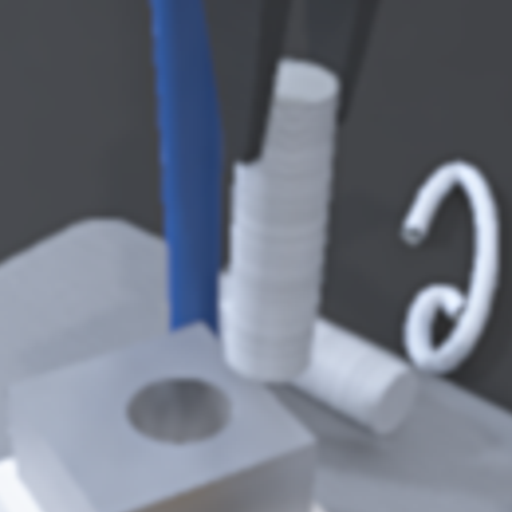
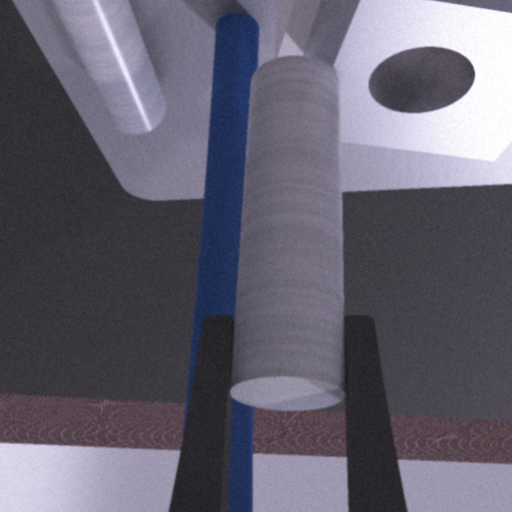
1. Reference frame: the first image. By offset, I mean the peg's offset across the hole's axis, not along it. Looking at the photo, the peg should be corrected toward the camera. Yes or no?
Yes
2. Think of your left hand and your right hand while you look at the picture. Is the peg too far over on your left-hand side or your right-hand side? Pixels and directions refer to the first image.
It's too far over on the right-hand side.
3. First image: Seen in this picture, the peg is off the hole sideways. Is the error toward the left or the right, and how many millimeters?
Toward the right, 17.7 mm
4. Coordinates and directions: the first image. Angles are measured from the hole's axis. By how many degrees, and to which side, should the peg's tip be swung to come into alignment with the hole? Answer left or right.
2 degrees, right
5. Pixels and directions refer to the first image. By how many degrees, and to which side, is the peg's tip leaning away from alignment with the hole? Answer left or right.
2 degrees, left
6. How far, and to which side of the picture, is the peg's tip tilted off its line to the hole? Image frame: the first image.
2° to the left
